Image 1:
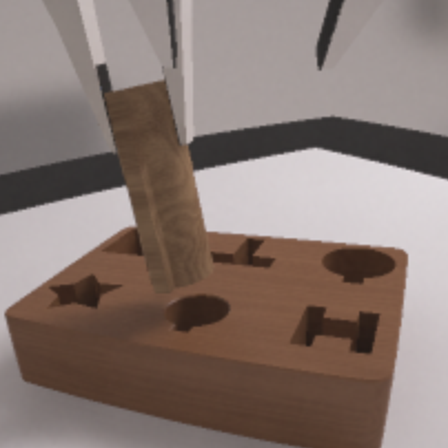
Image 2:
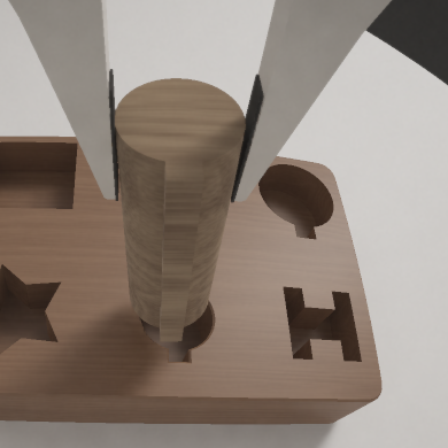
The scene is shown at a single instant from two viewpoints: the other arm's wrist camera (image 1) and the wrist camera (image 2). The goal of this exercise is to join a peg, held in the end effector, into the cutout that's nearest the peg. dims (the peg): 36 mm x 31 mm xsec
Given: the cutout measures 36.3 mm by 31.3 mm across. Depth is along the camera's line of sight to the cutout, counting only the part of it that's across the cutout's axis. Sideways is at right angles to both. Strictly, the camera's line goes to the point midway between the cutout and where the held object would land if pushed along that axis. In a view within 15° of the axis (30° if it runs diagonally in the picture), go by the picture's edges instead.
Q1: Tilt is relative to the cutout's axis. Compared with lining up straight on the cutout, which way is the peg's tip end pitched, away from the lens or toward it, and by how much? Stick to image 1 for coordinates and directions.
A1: Toward the lens, 3.1°

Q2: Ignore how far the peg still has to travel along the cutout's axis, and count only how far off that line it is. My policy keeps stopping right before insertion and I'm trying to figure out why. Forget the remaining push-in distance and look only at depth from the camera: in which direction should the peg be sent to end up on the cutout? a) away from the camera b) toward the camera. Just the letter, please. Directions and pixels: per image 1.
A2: b

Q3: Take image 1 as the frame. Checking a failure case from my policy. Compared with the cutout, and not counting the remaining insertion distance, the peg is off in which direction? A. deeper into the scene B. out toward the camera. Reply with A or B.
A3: A

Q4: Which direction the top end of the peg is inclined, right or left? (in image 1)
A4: It is inclined to the left.

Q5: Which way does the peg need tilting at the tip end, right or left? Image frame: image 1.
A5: Left

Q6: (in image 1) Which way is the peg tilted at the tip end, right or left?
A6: Right

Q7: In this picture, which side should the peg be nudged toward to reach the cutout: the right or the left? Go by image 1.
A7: It should be nudged toward the right.
